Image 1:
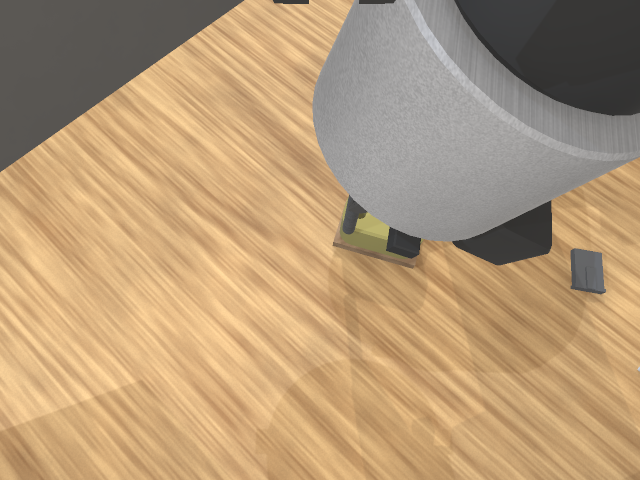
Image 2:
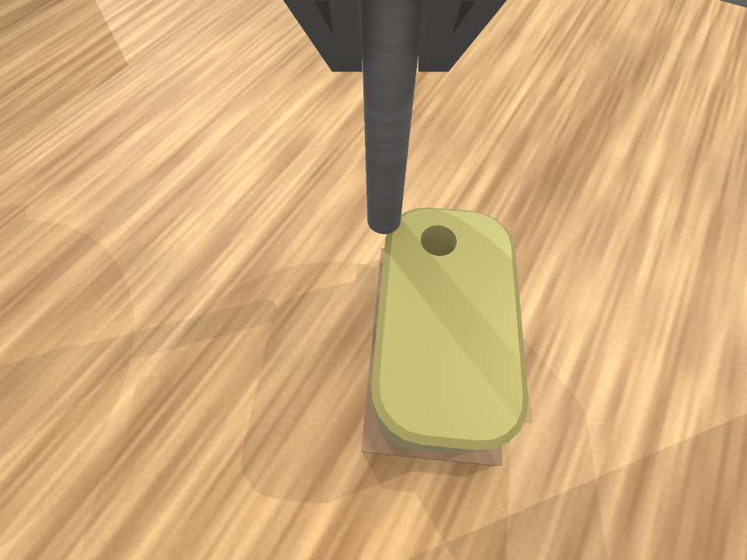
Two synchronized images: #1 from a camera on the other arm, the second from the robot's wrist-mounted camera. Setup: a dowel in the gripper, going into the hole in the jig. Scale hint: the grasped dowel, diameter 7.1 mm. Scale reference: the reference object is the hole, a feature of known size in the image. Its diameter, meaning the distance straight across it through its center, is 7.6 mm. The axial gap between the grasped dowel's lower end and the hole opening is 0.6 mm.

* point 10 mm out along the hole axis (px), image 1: (361, 205)
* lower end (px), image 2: (384, 220)
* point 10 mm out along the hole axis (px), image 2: (446, 211)
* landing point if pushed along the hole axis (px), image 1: (348, 229)
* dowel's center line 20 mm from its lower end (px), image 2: (386, 149)
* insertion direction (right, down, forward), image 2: [0.00, 0.44, 0.90]
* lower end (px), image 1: (348, 228)
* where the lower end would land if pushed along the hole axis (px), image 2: (383, 221)
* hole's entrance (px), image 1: (359, 212)

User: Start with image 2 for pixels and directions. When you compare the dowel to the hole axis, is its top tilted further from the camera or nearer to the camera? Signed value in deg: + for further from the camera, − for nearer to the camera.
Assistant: 0

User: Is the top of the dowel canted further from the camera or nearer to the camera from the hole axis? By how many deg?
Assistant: 0 degrees
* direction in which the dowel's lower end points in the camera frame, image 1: [-0.03, 0.38, 0.93]
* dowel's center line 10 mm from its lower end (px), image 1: (350, 221)

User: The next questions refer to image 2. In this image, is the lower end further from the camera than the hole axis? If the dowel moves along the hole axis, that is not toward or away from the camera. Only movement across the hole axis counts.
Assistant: yes
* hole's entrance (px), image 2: (438, 240)

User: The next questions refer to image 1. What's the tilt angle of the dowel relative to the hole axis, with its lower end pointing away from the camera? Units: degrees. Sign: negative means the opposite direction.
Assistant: 0
